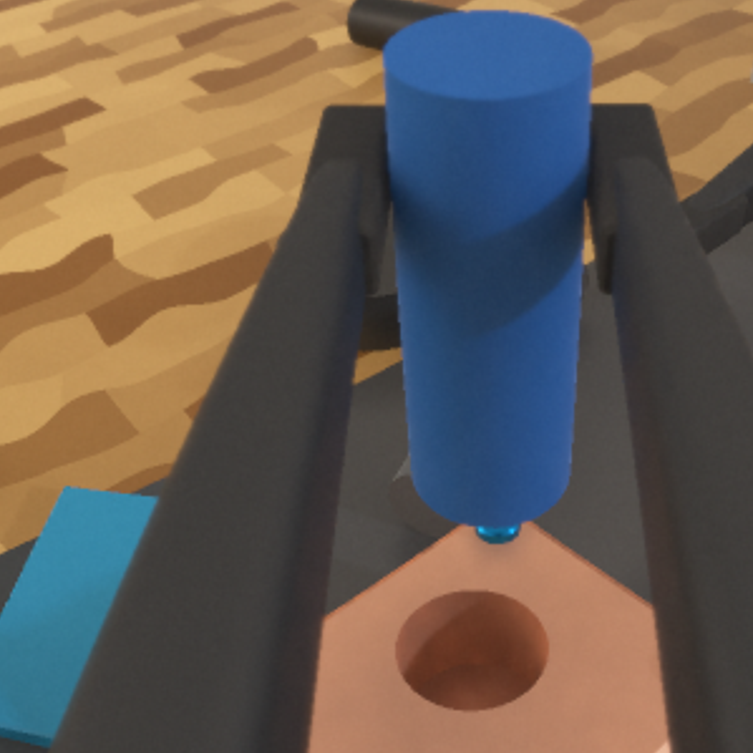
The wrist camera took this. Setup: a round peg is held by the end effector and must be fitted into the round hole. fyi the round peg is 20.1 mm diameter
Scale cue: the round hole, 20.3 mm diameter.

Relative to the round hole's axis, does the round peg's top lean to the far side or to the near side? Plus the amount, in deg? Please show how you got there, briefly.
If it were straight, the round peg would be seen about 45° from end-on
It's seen about 43° from end-on
Its top leans 45 - 43 = 2° to the near side, so its lower end points to the far side
Answer: near side, 2°
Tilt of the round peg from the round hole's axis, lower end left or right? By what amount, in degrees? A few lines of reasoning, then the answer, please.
Lower end at (490, 467)
50 mm back along its center line: (488, 121)
If it were straight, that would be at (478, 112)
The difference has a component of 9.1 px right
At about 10.0 px/mm, that's 9.1 / 10.0 = 0.9 mm
Its top leans asin(0.9 / 50) = 1° that way, so its lower end points left
Answer: left, 1°
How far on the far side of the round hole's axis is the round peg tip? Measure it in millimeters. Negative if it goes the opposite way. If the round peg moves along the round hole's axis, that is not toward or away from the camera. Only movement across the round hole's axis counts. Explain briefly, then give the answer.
Lower end at (490, 467), round hole at (471, 648)
Gap along the axis ≈ 22.5 mm
Pushed straight in, it lands at (494, 577)
Its miss has a component of 69.1 px to the far side
Scale that way ≈ 5.68 px/mm
Offset = 69.1 / 5.68 = 12.2 mm
Answer: 12.2
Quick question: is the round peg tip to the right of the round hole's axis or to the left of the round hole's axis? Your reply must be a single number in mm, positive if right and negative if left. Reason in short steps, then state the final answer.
Lower end at (490, 467), round hole at (471, 648)
Gap along the axis ≈ 22.5 mm
Pushed straight in, it lands at (494, 577)
Its miss has a component of 26.3 px right
Scale that way ≈ 7.36 px/mm
Offset = 26.3 / 7.36 = 3.6 mm
Answer: 3.6
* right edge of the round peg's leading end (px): (569, 464)
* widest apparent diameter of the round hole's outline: 153 px
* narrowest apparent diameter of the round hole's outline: 120 px
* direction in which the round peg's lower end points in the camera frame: [0.01, 0.87, 0.49]
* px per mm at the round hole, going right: 7.6
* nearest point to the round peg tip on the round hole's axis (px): (464, 540)
